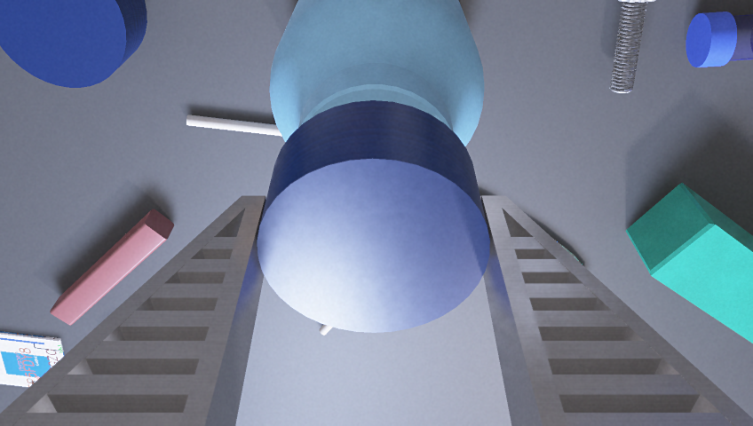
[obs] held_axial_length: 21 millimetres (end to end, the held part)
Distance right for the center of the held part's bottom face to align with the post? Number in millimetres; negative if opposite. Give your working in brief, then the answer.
Leading end at [373, 191], post at [374, 163]
Gap along the axis ≈ 12.2 mm
Pushed straight on, it lands at [374, 163]
Its miss has a component of 0.3 px left
Scale that way ≈ 4.27 px/mm
Offset = 0.3 / 4.27 = 0.1 mm
So: 0.1

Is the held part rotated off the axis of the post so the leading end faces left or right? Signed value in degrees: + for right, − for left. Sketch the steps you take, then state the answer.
Leading end at [373, 191]
20 mm back along its center line: [373, 252]
If it were straight, that would be at [372, 246]
The difference has a component of 1.3 px right
At about 5.24 px/mm, that's 1.3 / 5.24 = 0.2 mm
Its back end leans asin(0.2 / 20) = 1° that way, so its leading end points left
So: -1

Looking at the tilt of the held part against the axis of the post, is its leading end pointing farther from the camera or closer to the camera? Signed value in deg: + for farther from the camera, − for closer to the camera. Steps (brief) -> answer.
If it were straight, the held part would be seen about 32° from end-on
It's seen about 36° from end-on
Its back end leans 36 - 32 = 4° farther from the camera, so its leading end points closer to the camera
So: -4
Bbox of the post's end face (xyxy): [296, 89, 454, 228]
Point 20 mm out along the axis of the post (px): [373, 211]
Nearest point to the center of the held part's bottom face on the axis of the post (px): [374, 191]
